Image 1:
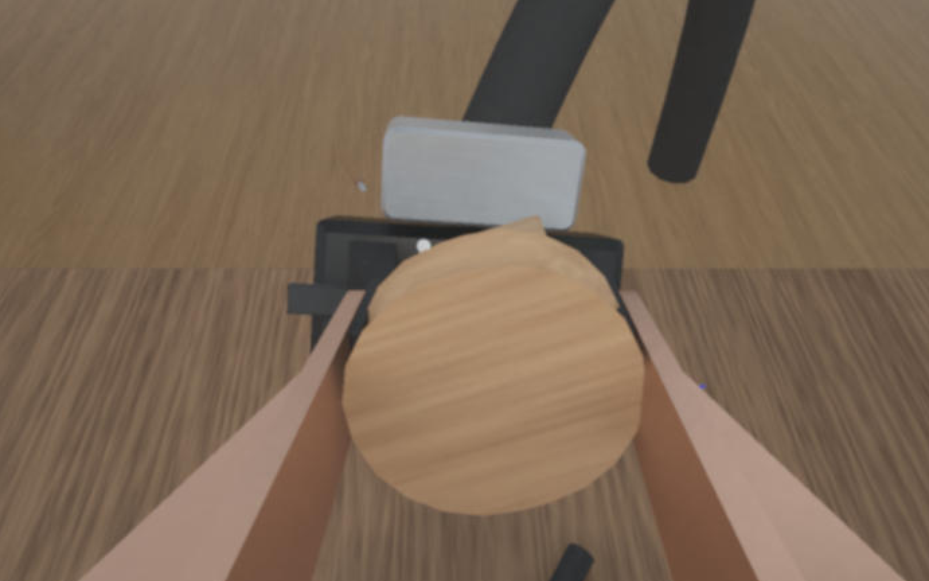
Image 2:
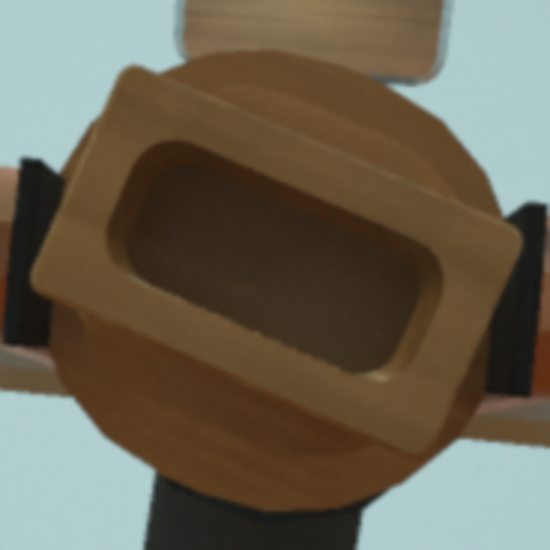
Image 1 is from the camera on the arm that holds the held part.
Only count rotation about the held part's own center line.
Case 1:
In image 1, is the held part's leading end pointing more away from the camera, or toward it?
away

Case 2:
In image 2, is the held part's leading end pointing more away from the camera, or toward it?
toward

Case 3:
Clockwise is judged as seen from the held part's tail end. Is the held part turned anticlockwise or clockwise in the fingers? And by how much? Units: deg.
18.2° anticlockwise

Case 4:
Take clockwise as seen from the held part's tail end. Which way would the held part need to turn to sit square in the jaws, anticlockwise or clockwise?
clockwise

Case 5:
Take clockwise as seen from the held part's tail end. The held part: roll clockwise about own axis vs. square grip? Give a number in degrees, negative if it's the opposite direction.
-18.2
